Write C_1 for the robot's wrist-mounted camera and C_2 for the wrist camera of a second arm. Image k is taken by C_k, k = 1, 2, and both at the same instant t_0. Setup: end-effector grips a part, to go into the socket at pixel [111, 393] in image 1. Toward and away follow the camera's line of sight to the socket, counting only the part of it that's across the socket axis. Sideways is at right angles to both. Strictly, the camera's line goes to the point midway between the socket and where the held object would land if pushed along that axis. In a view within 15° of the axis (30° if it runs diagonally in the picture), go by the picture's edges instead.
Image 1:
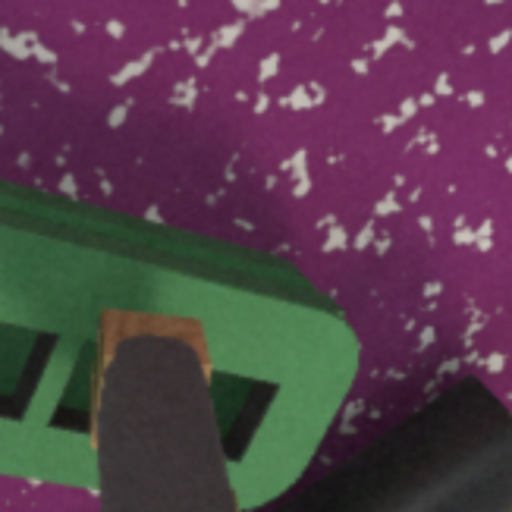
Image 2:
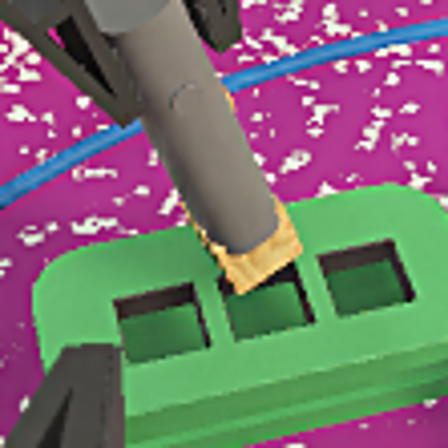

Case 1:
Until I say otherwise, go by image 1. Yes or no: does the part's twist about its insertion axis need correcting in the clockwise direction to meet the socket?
Yes
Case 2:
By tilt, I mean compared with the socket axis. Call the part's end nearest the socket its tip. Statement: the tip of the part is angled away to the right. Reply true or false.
true
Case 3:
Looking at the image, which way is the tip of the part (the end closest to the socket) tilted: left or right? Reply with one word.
right
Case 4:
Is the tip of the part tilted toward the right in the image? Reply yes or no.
yes
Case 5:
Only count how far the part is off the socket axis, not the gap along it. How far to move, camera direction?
6 mm away from the camera.
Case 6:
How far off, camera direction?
6 mm too close to the camera.
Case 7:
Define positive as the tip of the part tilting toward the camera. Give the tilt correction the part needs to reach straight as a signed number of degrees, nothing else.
12
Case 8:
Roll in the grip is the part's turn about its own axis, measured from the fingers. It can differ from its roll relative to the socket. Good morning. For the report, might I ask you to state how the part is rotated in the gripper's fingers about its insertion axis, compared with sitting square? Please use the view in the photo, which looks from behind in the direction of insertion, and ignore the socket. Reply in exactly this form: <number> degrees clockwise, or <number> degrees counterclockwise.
6 degrees clockwise
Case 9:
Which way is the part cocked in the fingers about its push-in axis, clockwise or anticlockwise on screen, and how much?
clockwise, 6°
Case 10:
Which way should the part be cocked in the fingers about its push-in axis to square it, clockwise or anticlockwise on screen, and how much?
anticlockwise, 6°
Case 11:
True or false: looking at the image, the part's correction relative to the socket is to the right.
False
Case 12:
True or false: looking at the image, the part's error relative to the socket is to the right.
True
